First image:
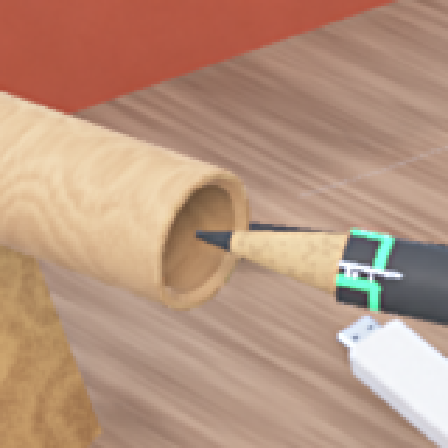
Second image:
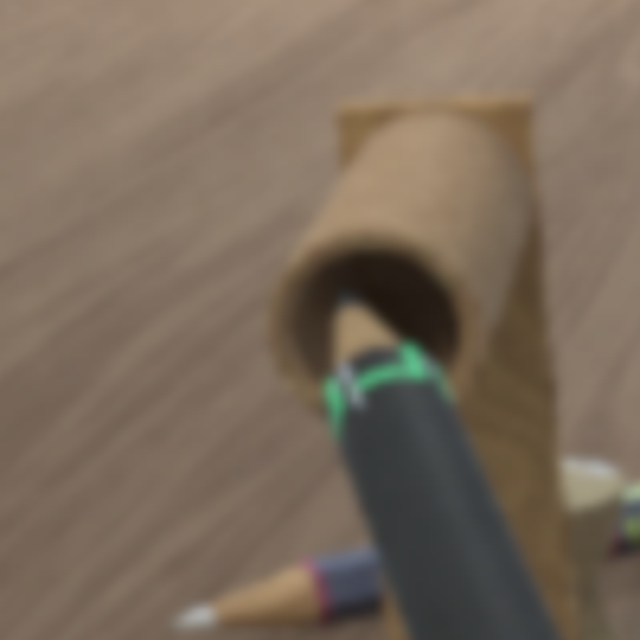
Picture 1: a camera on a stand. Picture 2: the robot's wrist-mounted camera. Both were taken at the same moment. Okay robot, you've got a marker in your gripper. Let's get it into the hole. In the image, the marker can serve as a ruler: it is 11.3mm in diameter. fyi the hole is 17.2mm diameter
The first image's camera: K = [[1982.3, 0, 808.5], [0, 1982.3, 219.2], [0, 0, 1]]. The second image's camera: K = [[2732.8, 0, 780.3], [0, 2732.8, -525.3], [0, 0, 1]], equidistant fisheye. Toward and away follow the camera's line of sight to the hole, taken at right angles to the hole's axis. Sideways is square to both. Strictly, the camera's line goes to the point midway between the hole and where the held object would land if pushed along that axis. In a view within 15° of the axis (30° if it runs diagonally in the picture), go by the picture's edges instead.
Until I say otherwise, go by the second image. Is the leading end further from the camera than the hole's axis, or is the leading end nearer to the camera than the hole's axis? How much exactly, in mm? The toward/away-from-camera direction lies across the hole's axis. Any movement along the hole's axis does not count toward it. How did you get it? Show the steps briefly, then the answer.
The second image: leading end at (344, 297), hole at (374, 333)
The first image: leading end at (196, 233), hole at (205, 241)
Let g be the gap along the axis, d the offset away from the second image's camera, and s the offset to the right in the second image
s ≈ -4.4 mm
In the second image it looks -2.0 mm out along the axis: 0.33 g + 0.94 d + 0.02 s = -2.0
In the first image it looks -1.5 mm out along the axis: 0.84 g + 0.21 d + 0.5 s = -1.5
Solving: g = 1.5 mm, d = -2.6 mm
So: nearer, 2.6 mm
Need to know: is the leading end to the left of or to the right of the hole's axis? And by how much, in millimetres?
left, 4.4 mm
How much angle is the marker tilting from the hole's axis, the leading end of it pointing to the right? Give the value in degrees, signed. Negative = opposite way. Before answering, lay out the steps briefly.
Leading end at (344, 297)
50 mm back along its center line: (445, 546)
If it were straight, that would be at (251, 466)
The difference has a component of 209.5 px to the right
At about 12.19 px/mm, that's 209.5 / 12.19 = 17.2 mm
Its back end leans asin(17.2 / 50) = 20° that way, so its leading end points to the left
So: -20
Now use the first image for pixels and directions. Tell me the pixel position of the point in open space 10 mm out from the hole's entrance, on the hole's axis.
(260, 261)
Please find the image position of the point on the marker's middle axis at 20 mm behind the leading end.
(330, 262)
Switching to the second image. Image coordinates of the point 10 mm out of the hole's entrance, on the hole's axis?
(360, 364)
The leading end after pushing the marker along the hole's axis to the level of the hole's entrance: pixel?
(346, 293)
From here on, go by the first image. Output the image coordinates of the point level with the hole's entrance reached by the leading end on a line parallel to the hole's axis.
(188, 231)
